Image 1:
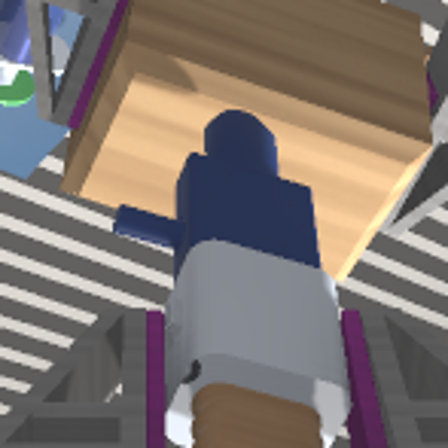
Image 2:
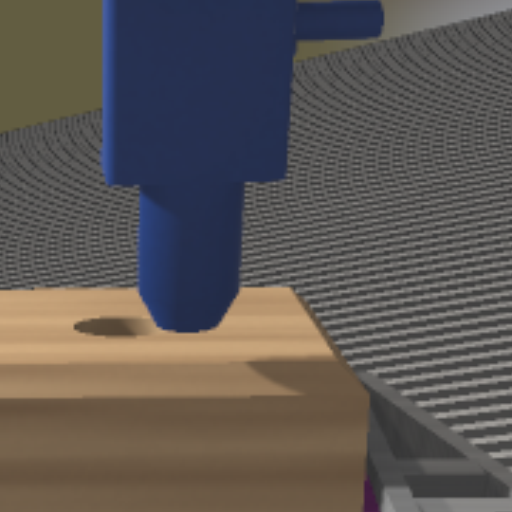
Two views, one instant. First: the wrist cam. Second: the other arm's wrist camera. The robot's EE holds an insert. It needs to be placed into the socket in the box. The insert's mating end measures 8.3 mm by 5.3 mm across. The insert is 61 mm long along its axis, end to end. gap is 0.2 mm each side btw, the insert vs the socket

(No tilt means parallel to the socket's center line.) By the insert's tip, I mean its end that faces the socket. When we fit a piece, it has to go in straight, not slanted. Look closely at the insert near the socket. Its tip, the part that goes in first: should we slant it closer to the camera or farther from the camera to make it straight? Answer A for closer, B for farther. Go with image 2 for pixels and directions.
A
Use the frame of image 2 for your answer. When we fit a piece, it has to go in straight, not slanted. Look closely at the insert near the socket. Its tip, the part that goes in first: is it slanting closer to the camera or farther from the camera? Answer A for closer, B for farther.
B
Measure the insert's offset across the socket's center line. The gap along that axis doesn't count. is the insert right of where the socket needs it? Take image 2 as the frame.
yes
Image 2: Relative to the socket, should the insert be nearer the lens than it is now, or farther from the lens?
Farther
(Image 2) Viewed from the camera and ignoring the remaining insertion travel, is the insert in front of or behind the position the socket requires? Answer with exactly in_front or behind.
in_front
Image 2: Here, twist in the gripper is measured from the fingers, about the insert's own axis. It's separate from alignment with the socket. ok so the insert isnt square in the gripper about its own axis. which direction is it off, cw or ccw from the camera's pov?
cw
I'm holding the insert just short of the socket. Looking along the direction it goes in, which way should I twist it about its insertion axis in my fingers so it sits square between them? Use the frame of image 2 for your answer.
Counterclockwise
